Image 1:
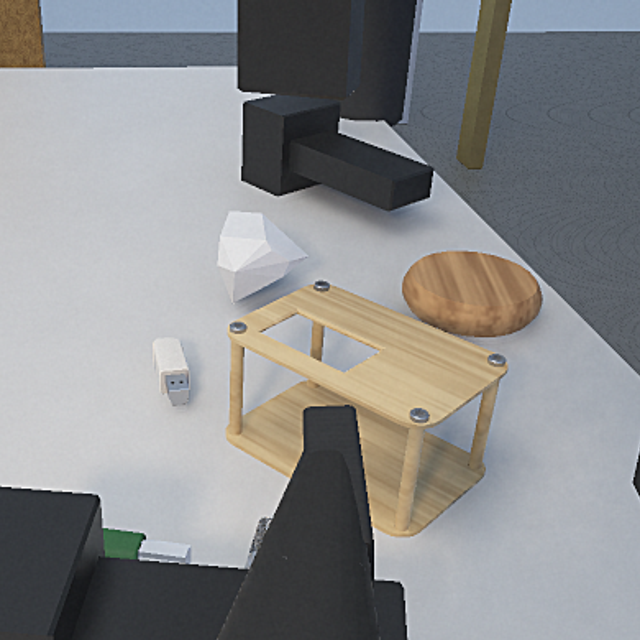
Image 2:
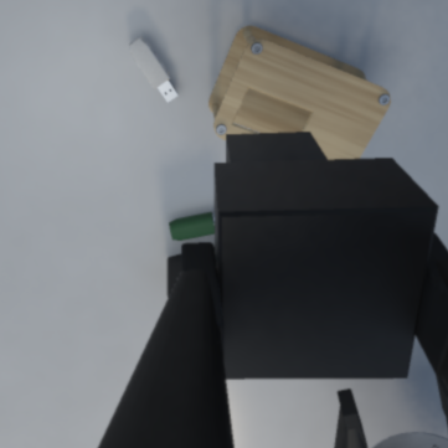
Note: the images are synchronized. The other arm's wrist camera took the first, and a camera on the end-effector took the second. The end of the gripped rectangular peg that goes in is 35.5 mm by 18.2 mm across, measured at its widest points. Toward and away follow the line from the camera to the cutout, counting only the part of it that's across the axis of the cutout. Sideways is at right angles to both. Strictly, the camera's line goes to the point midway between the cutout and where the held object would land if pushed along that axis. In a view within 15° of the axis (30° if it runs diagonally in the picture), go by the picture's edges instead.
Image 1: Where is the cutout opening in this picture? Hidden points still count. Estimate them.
[319, 338]

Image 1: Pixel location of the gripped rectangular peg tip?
[298, 91]

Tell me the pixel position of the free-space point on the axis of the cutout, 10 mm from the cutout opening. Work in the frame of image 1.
[321, 314]

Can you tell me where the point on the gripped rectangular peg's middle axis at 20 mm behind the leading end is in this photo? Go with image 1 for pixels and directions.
[300, 24]

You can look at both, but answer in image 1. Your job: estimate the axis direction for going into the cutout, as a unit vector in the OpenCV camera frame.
[-0.04, 0.83, 0.56]

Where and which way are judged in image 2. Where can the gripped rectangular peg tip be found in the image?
[266, 152]

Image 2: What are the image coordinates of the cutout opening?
[272, 118]

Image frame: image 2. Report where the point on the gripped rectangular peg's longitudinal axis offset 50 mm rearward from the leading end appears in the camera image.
[282, 196]

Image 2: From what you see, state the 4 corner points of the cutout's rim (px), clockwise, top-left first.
[249, 88], [312, 112], [294, 146], [233, 123]

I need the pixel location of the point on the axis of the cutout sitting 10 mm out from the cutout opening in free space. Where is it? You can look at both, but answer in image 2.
[275, 123]

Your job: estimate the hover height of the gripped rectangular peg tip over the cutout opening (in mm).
81.9 mm

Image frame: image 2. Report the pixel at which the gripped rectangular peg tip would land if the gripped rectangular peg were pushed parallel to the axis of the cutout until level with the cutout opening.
[244, 100]

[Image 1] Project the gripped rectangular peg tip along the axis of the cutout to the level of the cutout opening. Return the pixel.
[285, 316]

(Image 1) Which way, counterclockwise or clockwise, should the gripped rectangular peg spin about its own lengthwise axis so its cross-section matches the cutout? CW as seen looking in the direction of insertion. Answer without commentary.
clockwise

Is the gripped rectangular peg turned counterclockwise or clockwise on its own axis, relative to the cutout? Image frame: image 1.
counterclockwise

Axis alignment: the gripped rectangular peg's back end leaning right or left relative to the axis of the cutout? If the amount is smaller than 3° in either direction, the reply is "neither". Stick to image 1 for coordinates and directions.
neither

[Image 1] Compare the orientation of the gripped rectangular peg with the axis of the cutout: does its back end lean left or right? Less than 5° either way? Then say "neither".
neither

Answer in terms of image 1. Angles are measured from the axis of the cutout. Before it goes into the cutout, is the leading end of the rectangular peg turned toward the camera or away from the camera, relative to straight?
toward

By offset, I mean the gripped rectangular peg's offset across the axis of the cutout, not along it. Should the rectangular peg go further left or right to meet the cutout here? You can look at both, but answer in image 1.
right

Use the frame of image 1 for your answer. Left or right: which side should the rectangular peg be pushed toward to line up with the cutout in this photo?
right

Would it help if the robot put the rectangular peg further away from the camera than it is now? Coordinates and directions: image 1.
No

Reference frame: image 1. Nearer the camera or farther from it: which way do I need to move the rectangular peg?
Nearer the camera.
